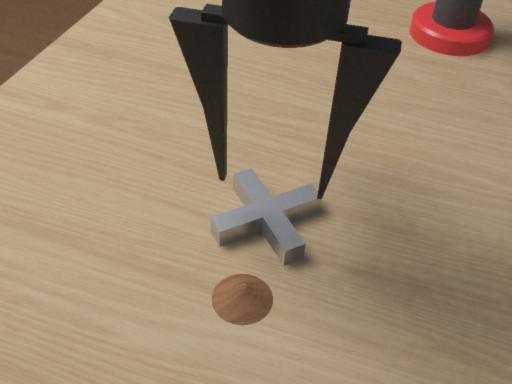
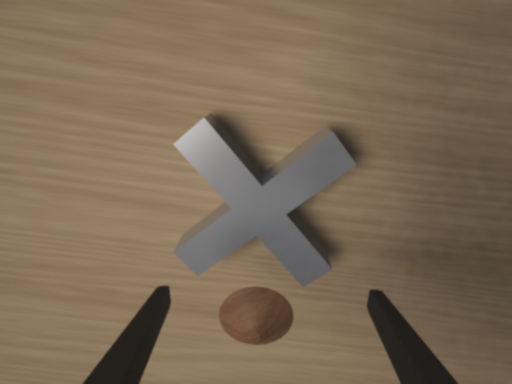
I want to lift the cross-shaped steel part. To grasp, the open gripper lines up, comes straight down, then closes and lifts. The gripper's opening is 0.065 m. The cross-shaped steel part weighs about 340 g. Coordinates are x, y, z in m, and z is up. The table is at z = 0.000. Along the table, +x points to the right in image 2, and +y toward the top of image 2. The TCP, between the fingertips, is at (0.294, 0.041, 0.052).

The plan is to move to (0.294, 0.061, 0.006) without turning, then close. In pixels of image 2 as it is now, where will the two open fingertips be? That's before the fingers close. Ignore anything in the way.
(194, 188) and (338, 190)

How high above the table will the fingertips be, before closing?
0.006 m

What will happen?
It's held firmly, and lifts cleanly.

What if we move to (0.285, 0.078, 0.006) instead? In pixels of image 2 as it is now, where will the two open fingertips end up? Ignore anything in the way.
(172, 151) and (322, 153)

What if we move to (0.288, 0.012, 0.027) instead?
(178, 307) and (324, 310)

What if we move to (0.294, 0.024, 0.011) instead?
(198, 264) and (334, 266)

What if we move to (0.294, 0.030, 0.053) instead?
(173, 321) and (364, 325)

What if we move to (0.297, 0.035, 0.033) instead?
(192, 273) and (357, 276)

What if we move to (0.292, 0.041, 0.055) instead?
(159, 299) and (361, 303)
